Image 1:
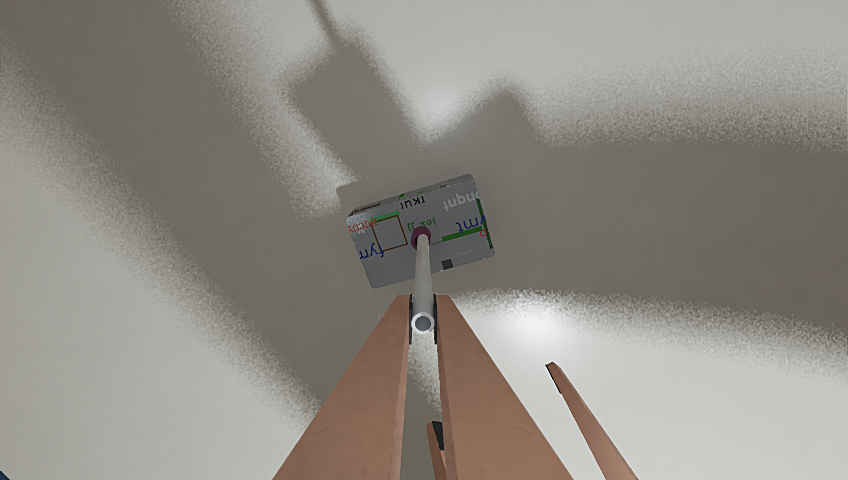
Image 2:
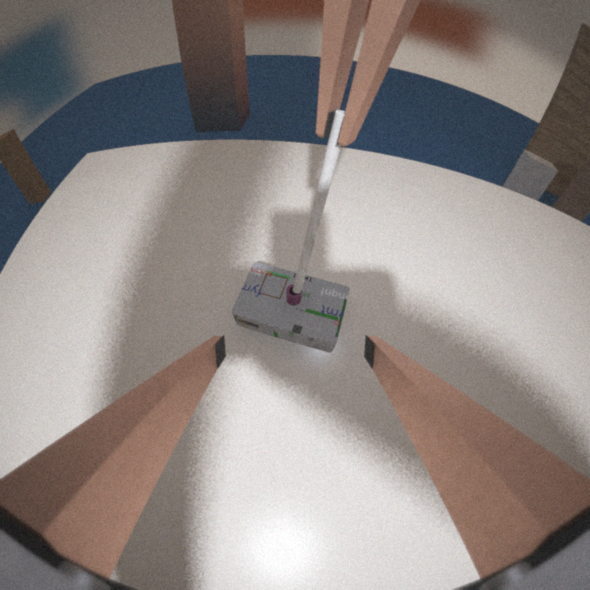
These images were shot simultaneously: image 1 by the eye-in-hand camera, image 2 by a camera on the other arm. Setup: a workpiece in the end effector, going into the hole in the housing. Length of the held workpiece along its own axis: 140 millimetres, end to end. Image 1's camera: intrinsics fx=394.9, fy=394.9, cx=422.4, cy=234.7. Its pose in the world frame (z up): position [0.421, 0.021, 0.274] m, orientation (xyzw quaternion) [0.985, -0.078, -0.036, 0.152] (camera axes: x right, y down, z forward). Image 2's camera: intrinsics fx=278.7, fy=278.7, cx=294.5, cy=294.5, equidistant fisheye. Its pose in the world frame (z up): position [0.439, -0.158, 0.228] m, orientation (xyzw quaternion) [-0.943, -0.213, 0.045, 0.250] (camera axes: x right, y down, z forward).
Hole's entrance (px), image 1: (420, 241)
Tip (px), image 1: (422, 239)
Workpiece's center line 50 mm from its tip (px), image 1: (422, 256)
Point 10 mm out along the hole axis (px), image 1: (419, 246)
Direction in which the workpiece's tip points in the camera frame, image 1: [0.00, -0.16, 0.99]
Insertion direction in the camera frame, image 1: [0.05, -0.31, 0.95]
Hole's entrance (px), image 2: (294, 290)
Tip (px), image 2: (297, 289)
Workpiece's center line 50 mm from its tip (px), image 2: (308, 245)
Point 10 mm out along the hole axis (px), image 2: (294, 284)
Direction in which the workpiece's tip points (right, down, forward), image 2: [-0.14, 0.57, 0.81]
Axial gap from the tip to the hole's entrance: 0.7 mm
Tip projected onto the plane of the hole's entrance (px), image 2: (297, 290)
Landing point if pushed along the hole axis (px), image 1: (422, 238)

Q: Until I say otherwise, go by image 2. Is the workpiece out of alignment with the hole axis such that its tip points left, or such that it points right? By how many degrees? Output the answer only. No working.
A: Left, 7 deg

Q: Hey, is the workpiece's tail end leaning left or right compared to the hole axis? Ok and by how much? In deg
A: Right, 7 deg

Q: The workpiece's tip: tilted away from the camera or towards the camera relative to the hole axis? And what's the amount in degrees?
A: Towards, 6 deg

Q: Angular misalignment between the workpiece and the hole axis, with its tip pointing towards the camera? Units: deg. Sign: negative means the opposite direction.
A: 6
